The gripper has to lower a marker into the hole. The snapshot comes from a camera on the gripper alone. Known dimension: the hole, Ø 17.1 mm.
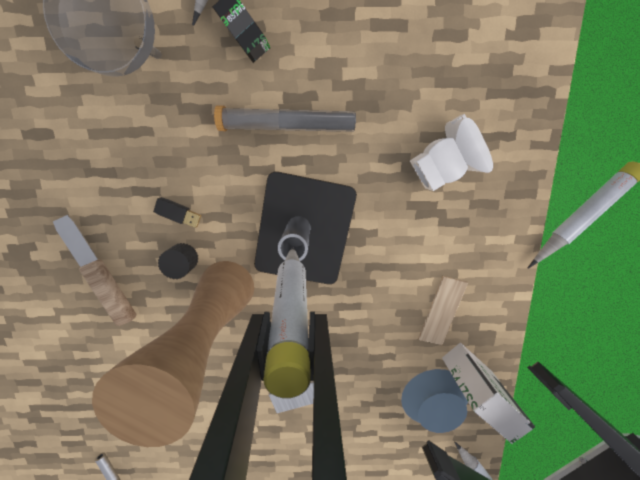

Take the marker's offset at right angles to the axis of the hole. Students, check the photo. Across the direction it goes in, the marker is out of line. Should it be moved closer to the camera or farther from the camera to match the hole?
Farther

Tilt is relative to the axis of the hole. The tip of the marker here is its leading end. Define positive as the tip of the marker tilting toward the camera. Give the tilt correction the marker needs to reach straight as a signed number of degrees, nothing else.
-4

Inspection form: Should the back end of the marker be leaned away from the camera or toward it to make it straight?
The back end should be leaned 4° toward the camera.

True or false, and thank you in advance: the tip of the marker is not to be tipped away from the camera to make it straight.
False

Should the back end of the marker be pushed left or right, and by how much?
Left, 5°

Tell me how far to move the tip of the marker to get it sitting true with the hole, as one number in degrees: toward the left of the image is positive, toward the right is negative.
-5°

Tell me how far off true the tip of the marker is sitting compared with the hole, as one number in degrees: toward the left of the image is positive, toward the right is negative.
5°
